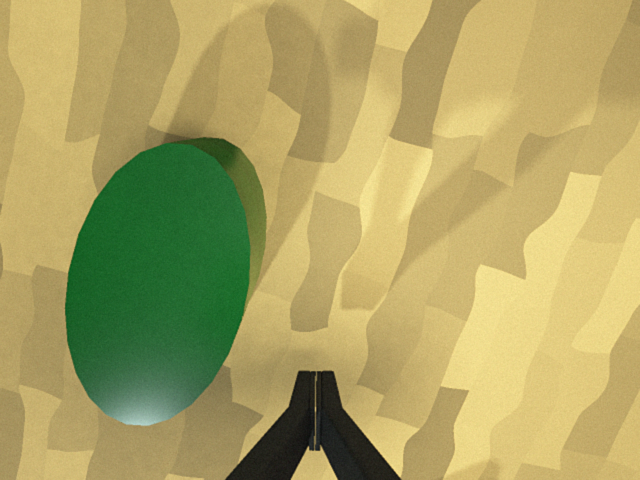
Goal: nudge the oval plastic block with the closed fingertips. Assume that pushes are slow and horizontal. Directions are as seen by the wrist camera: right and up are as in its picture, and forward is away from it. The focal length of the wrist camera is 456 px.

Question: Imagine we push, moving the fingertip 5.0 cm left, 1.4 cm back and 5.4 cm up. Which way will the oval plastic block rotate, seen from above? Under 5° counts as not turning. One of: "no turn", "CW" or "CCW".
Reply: CCW

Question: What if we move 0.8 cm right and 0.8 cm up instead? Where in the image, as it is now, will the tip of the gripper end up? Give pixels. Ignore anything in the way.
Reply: (338, 366)

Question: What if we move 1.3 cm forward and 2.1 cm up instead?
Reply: (316, 324)
